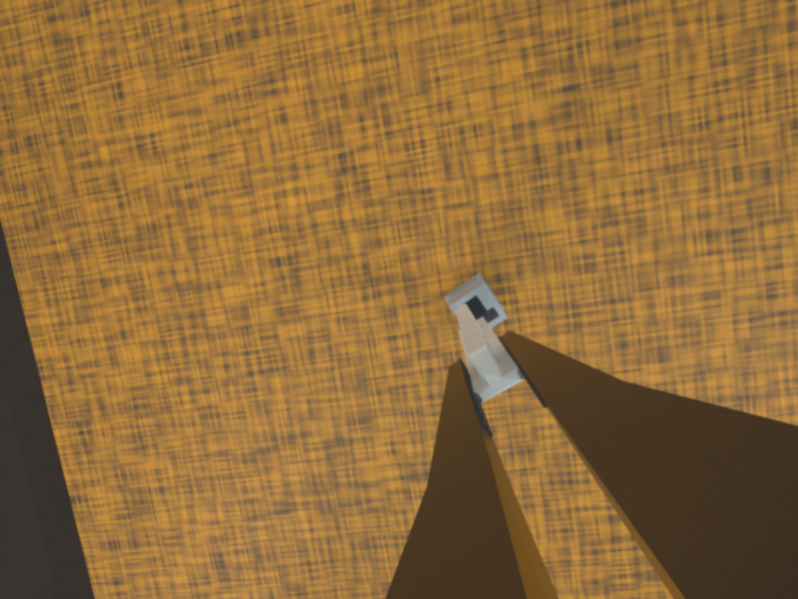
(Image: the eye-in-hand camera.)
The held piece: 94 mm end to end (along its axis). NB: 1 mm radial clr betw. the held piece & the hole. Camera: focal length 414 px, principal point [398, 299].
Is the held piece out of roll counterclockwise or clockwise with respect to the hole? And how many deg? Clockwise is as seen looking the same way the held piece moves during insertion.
Clockwise, 3°

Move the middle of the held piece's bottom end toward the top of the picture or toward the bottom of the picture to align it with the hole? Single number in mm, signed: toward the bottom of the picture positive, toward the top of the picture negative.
-1.9

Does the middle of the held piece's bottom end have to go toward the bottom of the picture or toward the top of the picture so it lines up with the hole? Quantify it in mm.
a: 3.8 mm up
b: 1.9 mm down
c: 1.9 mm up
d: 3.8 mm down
c

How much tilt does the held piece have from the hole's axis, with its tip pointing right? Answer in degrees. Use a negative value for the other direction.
-1

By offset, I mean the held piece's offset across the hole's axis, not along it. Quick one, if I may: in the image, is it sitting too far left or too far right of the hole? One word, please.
left

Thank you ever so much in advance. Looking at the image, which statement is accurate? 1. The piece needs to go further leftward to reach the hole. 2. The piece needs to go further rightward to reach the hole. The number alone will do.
2
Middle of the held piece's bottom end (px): [467, 318]
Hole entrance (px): [478, 311]
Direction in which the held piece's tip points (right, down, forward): [0.10, -0.11, 0.99]
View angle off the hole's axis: 9°
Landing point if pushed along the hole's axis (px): [466, 315]
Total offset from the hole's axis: 6.4 mm
